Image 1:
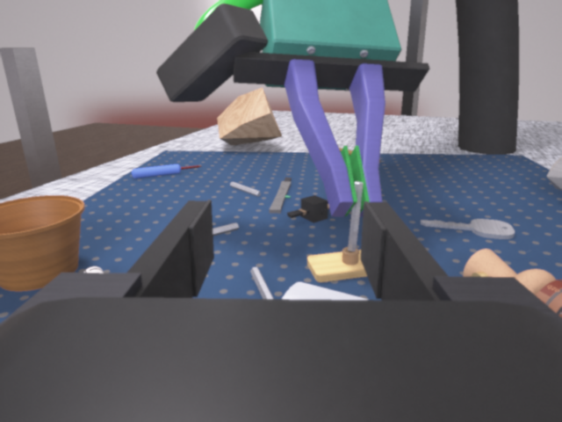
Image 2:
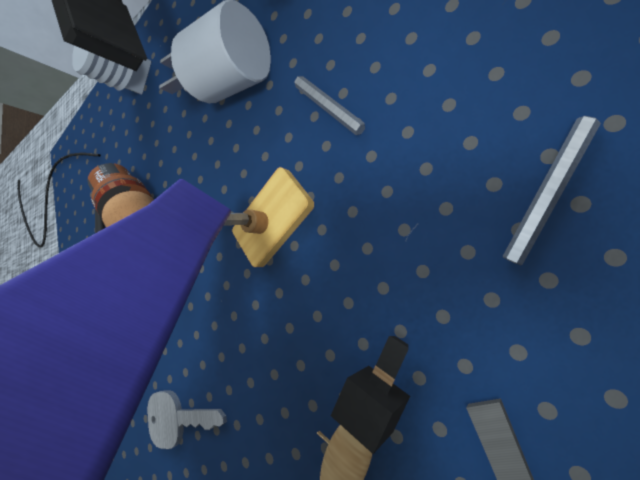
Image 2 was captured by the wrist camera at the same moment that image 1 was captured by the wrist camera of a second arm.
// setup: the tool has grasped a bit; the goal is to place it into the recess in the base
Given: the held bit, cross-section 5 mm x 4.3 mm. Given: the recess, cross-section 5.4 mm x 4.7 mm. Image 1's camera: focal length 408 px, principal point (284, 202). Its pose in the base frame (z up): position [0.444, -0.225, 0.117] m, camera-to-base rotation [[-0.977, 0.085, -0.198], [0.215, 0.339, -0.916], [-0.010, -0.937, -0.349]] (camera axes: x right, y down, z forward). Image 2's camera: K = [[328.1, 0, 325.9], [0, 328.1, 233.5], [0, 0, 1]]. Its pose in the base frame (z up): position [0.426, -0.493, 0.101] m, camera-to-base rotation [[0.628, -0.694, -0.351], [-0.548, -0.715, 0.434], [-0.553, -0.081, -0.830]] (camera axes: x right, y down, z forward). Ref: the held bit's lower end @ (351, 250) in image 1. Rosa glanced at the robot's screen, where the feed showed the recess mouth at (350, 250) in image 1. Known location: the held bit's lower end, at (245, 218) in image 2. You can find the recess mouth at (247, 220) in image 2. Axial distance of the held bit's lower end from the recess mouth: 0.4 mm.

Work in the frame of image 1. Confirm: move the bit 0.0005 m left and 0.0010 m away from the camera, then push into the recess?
No. Tilt the bit's back end 3 degrees left and 7 degrees toward the camera, pivoting on its tip. Roll it 8 degrees clockwise, as seen from its back end. Then make that move, and guide it straight in.
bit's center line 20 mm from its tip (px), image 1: (355, 215)
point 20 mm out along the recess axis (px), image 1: (352, 217)
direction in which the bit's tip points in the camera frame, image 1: [-0.06, 0.97, 0.24]
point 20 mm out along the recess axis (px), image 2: (203, 214)
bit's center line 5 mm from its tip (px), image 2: (235, 219)
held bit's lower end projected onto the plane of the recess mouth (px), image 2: (246, 218)
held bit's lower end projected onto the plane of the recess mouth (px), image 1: (351, 251)
